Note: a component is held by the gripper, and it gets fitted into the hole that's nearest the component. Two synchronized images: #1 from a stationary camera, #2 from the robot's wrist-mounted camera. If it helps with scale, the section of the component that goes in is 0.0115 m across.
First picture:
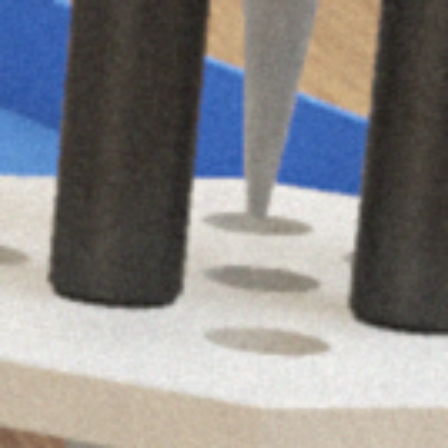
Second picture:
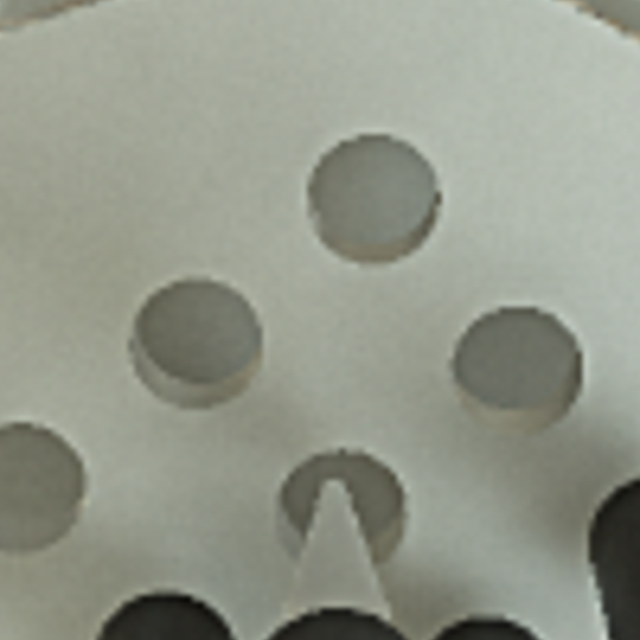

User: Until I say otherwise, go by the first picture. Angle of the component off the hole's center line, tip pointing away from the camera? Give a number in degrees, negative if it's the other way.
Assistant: -0.8

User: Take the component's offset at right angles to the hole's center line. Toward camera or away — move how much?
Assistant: 5 mm toward the camera.

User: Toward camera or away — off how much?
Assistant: 5 mm away from the camera.
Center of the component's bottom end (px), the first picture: (255, 216)
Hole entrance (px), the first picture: (261, 278)
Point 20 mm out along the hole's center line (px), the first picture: (280, 93)
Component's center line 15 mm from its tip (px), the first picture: (272, 77)
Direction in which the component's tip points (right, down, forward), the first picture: [-0.10, 0.95, 0.30]
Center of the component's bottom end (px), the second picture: (333, 491)
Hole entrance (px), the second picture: (341, 514)
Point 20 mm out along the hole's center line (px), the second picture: (339, 614)
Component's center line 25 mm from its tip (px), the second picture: (335, 617)
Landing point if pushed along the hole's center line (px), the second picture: (334, 466)
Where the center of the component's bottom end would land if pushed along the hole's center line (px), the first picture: (250, 269)

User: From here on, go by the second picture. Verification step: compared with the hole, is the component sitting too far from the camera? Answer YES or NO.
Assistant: NO
